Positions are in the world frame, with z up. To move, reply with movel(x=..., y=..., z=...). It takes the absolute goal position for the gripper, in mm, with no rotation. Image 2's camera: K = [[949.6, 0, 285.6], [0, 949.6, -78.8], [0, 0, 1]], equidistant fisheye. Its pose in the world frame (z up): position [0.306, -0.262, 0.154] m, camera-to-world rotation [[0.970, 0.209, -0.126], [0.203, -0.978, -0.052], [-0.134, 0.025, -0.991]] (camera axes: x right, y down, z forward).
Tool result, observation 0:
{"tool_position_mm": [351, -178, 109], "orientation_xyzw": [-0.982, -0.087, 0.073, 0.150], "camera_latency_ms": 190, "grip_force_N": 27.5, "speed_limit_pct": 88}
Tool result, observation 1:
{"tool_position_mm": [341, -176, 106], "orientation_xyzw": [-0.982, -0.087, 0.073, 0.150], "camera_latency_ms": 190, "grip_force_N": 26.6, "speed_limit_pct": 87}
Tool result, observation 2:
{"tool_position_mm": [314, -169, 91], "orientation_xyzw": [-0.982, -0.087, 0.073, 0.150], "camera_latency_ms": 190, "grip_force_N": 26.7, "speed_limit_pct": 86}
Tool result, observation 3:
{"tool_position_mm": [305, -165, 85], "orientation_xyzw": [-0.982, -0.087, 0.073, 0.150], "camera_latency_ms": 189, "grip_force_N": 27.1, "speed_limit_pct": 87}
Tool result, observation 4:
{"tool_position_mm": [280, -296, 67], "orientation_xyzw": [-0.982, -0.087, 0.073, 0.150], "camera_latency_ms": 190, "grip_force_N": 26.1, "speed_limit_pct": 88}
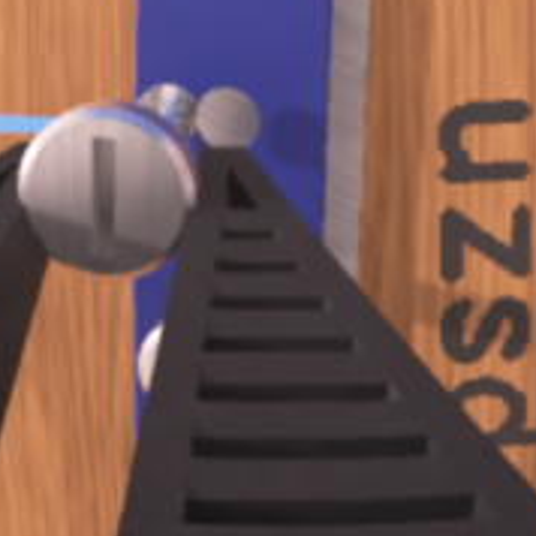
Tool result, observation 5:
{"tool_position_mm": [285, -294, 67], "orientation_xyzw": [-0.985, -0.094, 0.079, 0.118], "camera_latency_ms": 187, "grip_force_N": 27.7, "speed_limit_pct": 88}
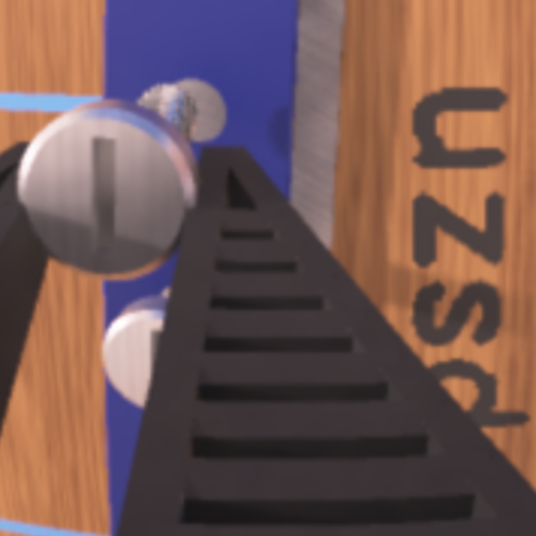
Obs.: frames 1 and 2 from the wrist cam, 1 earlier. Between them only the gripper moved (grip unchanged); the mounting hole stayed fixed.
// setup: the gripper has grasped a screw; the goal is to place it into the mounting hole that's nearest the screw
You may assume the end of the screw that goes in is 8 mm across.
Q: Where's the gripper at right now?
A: [285, -294, 67]

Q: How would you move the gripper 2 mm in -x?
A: movel(x=283, y=-294, z=67)
